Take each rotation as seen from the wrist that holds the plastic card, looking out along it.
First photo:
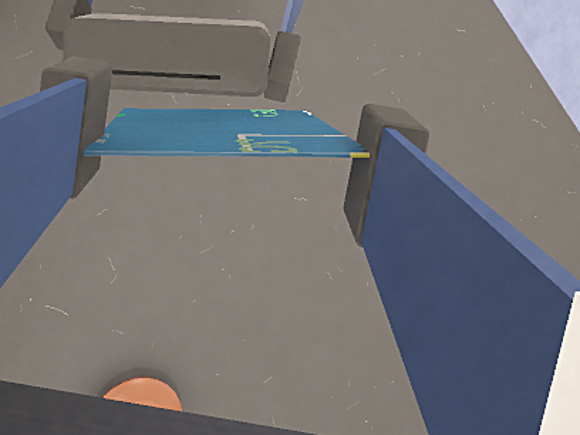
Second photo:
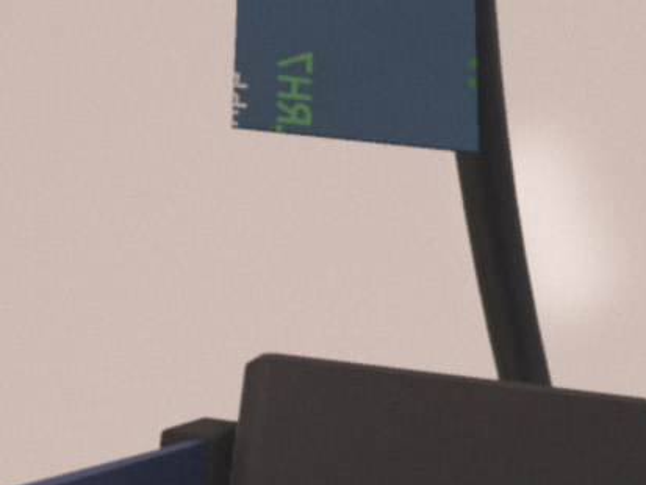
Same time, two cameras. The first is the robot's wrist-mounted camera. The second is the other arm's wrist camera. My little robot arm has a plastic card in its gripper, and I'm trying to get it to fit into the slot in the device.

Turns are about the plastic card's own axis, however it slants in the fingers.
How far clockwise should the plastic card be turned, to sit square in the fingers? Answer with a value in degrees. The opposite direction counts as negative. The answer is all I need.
8.3
